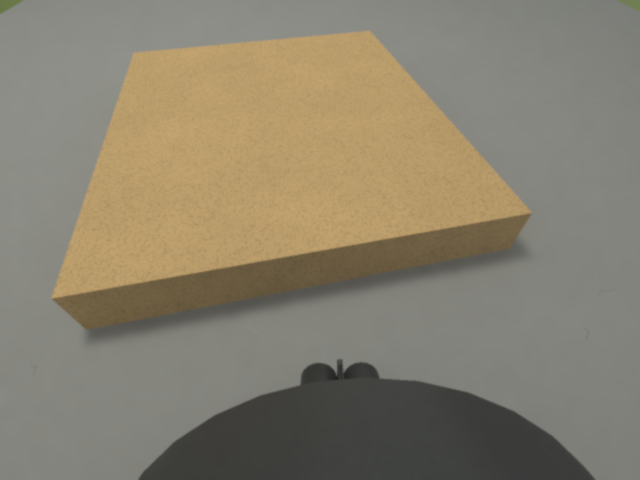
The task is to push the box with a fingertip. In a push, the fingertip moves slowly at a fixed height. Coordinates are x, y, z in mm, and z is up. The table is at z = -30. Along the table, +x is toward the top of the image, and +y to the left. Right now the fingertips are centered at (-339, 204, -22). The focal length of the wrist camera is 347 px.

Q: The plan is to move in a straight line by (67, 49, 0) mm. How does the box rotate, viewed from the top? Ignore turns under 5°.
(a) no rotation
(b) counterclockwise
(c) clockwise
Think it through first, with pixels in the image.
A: The push goes from (339, 375) to (226, 228).
In the image, it goes mostly up.
The center of mass is at (277, 127). Projected to the push's height, it's at (278, 132).
The push's line passes left of the center of mass.
Pushing up, left of the center of mass, turns it clockwise.
Answer: c
